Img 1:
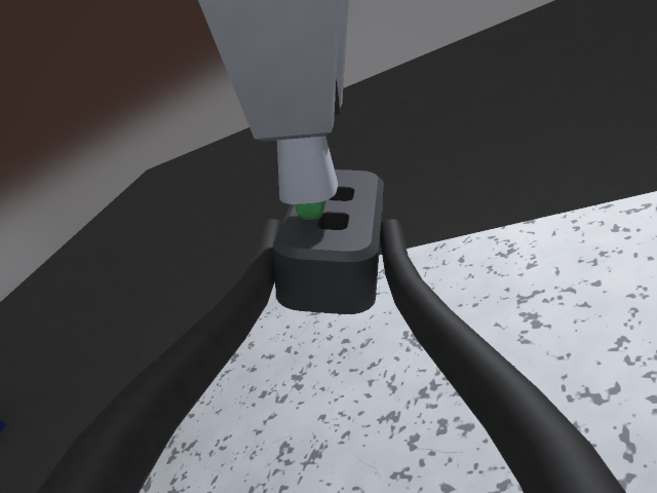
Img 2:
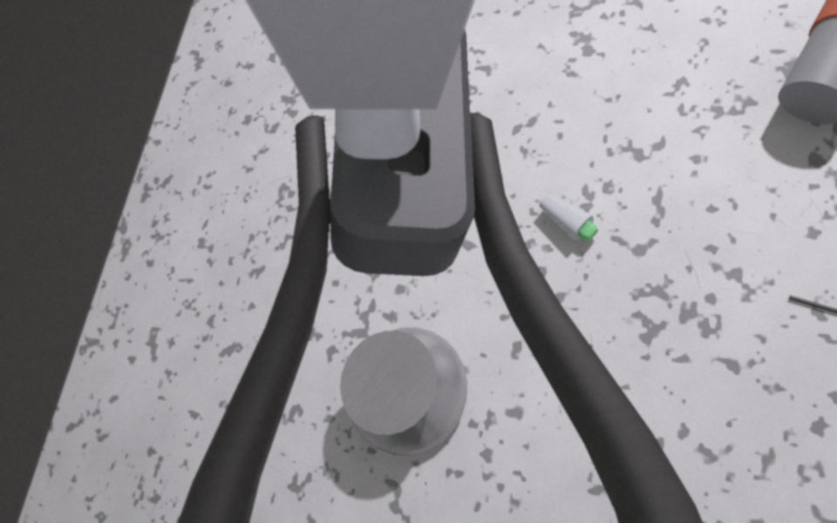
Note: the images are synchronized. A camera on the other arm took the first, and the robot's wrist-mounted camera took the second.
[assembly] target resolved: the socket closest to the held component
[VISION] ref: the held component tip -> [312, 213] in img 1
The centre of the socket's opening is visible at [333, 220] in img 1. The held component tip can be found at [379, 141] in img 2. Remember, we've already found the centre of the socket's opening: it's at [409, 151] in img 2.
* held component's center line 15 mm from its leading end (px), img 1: [303, 155]
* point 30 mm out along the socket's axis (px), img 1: [334, 98]
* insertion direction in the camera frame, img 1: [0.00, 0.88, 0.48]
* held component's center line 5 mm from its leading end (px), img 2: [377, 123]
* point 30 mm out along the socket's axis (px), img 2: [436, 17]
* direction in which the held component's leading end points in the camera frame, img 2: [0.00, 0.41, 0.91]
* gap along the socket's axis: 1.5 mm
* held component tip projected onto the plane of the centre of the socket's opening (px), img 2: [378, 146]
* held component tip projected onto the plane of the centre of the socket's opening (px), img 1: [312, 218]
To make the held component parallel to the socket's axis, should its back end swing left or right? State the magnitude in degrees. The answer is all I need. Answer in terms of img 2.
right, 7°
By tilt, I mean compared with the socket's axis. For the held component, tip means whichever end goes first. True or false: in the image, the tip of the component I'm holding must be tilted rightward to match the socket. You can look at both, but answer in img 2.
False
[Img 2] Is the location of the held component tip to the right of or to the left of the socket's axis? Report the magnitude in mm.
left, 5.3 mm
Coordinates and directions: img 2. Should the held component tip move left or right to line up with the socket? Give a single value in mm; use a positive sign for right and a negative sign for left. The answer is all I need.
5.3
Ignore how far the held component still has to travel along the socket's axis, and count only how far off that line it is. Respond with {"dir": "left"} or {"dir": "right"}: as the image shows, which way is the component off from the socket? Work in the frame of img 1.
{"dir": "left"}
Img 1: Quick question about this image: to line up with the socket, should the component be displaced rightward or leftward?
It should be displaced rightward.
